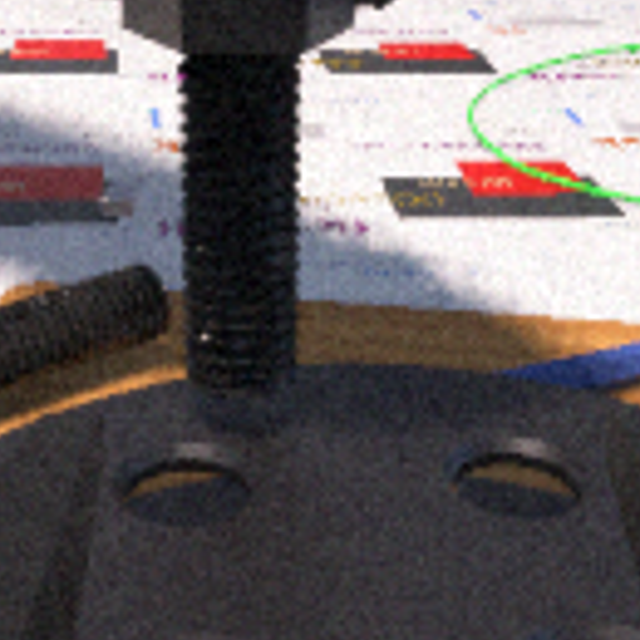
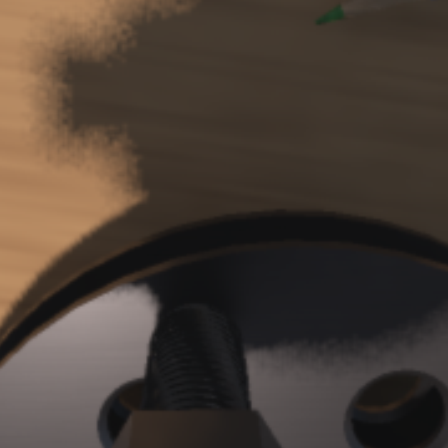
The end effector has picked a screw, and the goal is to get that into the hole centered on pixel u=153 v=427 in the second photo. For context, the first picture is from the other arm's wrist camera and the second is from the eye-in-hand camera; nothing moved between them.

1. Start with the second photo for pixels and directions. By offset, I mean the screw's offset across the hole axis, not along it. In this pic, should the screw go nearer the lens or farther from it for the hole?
Farther
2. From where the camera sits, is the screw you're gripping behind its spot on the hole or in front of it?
In front
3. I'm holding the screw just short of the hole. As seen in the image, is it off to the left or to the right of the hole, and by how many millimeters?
To the right, 9.3 mm
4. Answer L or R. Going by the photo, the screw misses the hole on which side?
R
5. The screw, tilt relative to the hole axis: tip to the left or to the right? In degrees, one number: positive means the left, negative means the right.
-1
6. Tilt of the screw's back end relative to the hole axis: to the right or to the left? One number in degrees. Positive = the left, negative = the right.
1
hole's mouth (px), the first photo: [187, 482]
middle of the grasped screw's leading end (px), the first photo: [241, 374]
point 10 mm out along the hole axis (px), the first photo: [187, 429]
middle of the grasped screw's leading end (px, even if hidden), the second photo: [195, 347]
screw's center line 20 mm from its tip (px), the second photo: [196, 388]
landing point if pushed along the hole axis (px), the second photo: [195, 333]
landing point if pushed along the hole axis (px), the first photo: [240, 412]
